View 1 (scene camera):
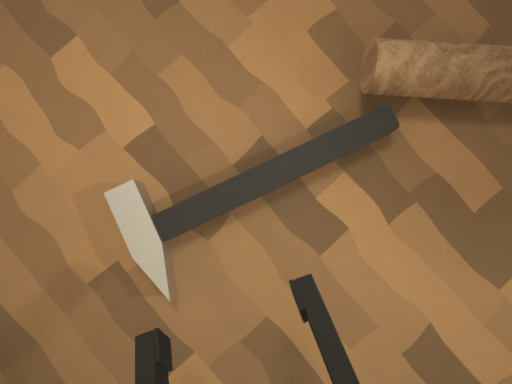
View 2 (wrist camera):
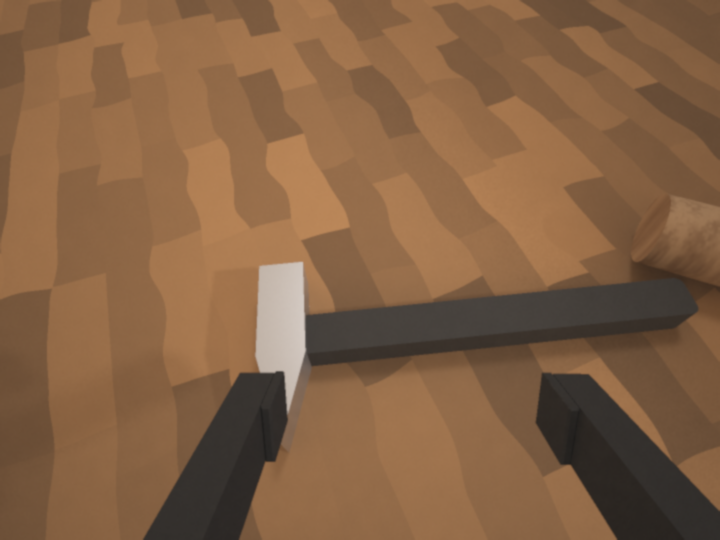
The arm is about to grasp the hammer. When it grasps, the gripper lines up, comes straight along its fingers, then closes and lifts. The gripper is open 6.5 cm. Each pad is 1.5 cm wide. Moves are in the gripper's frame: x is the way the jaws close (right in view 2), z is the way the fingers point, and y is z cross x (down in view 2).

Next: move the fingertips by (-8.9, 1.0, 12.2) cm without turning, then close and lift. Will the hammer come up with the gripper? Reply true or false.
false

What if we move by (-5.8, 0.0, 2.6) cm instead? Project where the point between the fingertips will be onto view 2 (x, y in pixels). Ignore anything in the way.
(222, 350)

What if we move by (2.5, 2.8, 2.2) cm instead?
(478, 431)

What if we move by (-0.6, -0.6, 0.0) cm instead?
(386, 377)

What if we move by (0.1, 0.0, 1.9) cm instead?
(407, 360)

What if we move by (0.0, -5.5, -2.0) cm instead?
(428, 191)

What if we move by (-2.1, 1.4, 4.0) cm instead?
(340, 366)

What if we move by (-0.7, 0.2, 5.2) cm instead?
(381, 322)

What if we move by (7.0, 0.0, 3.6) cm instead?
(607, 336)
